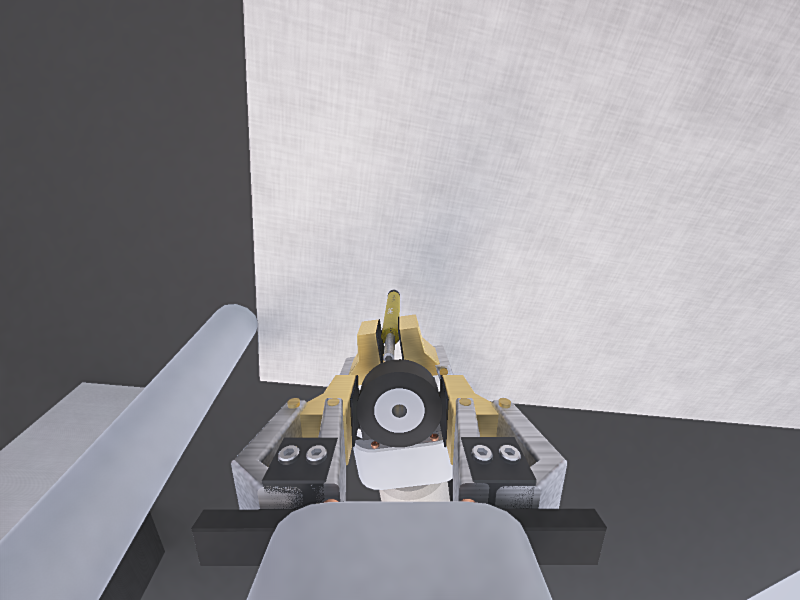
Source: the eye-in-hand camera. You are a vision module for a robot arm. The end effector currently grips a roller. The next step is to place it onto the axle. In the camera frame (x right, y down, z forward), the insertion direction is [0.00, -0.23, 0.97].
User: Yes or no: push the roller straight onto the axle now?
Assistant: No. Move the roller 5.6 mm left and 18.4 mm toward the camera. Then guide it straight on.
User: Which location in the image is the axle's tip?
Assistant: (388, 358)
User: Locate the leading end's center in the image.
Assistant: (399, 394)
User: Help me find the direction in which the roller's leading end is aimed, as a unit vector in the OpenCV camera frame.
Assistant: [-0.01, -0.24, 0.97]
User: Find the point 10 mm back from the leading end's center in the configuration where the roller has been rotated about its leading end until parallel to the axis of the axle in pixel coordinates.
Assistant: (399, 406)
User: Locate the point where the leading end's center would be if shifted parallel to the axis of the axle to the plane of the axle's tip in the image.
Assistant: (399, 394)
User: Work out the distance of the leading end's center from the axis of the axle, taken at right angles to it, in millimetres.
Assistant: 19.3
